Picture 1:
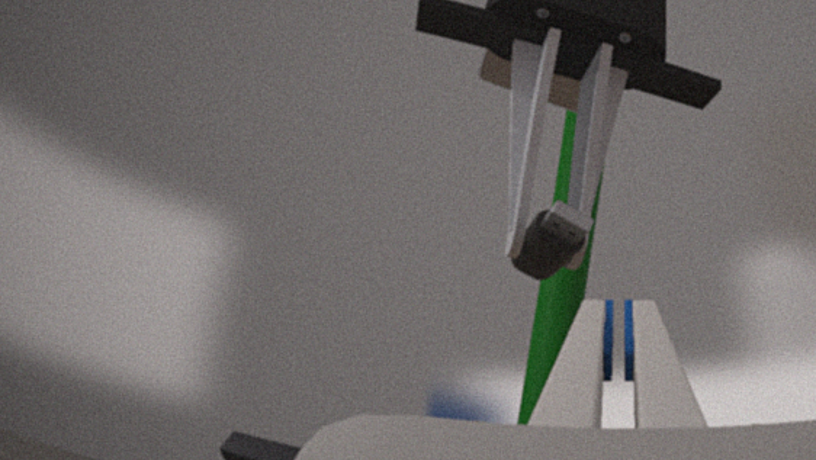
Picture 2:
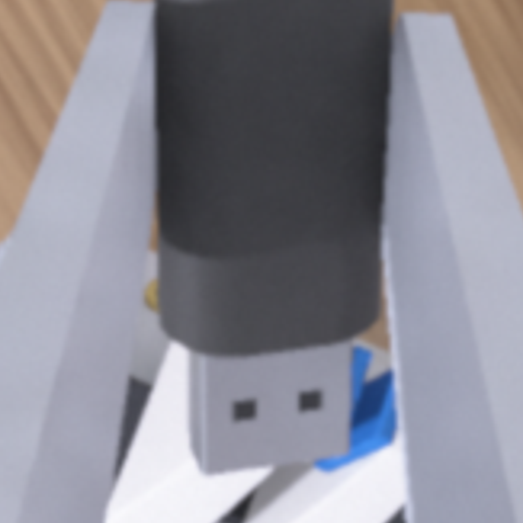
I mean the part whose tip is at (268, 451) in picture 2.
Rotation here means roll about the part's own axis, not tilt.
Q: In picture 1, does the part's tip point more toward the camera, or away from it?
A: toward
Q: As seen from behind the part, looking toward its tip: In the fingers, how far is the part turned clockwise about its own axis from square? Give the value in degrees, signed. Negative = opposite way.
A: -18
